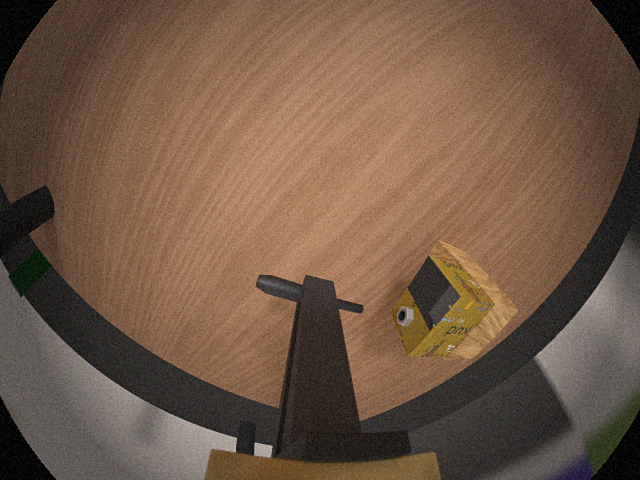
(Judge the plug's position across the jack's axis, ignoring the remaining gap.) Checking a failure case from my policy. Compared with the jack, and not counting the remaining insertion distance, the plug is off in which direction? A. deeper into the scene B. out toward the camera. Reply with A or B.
A

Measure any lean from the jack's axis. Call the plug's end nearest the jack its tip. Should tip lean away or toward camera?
toward

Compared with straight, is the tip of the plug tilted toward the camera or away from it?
The tip is tilted 7.6° away from the camera.
